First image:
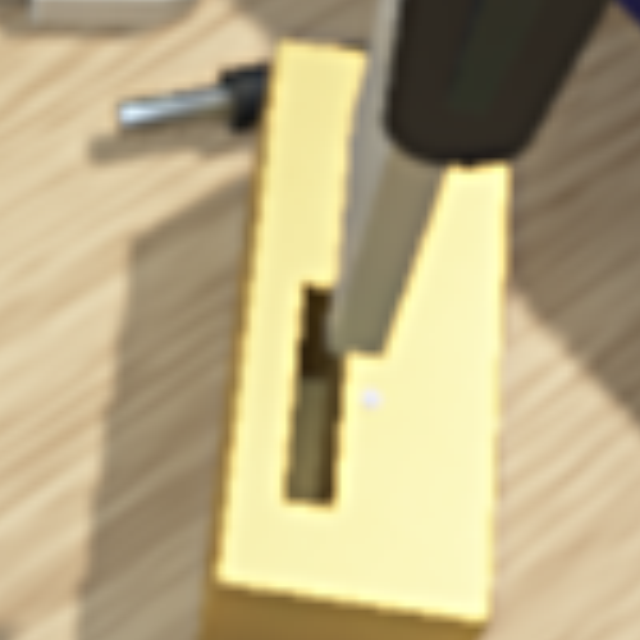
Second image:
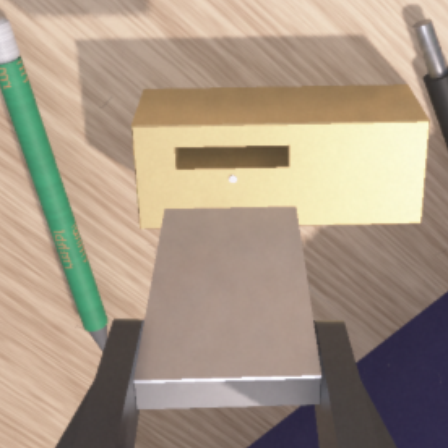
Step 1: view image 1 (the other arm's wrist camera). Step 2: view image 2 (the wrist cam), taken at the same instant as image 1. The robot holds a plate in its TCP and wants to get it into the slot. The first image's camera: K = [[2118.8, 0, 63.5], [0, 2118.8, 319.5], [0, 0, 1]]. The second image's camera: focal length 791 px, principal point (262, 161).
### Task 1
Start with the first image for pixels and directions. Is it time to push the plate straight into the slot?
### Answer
Yes. It's lined up and straight, so guide it straight in.
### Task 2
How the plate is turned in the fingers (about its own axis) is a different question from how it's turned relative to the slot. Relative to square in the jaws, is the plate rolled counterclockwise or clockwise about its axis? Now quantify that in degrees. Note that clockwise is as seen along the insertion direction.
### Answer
2.3 degrees counterclockwise
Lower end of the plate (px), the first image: (365, 236)
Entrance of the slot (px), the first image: (318, 392)
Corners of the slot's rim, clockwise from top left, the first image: (301, 281), (355, 289), (336, 511), (279, 503)
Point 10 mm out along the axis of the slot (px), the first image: (332, 348)
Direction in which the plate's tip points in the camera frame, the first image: [-0.04, 0.51, 0.86]
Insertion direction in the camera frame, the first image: [-0.05, 0.51, 0.86]
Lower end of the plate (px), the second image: (230, 218)
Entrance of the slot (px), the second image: (232, 157)
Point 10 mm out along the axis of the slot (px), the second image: (232, 174)
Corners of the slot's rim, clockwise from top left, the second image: (174, 147), (289, 145), (289, 167), (175, 169)
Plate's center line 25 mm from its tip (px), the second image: (229, 282)
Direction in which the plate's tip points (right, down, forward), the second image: [-0.03, -0.41, 0.91]
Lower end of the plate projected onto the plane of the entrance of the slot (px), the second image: (232, 157)
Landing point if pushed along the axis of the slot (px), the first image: (317, 393)
